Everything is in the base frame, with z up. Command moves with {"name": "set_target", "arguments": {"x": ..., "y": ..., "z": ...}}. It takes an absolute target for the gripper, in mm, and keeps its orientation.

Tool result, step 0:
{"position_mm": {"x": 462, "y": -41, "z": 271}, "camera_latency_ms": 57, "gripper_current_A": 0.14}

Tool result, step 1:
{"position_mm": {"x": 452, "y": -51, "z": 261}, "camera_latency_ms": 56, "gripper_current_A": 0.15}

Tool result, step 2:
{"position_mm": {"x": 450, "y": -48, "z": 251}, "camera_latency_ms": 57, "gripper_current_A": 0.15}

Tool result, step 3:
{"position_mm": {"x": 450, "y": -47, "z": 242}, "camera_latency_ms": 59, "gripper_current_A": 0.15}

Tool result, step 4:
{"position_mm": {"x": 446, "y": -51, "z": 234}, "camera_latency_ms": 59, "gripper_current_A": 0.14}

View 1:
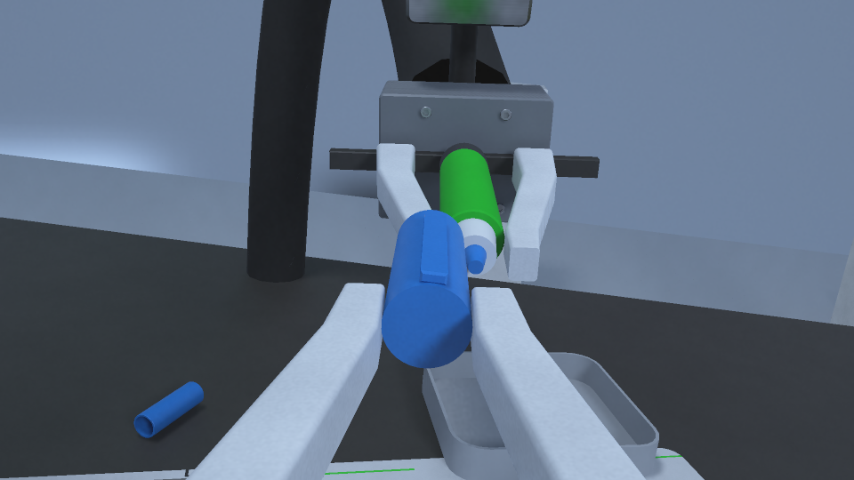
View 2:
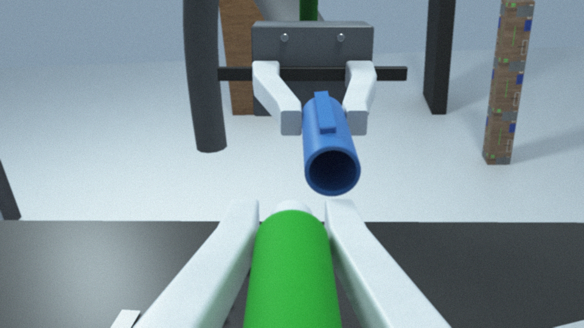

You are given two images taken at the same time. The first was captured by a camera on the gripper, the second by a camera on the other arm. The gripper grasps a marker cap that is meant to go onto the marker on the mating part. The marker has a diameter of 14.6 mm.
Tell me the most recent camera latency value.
59 ms

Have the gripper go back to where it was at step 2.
{"name": "set_target", "arguments": {"x": 450, "y": -48, "z": 251}}
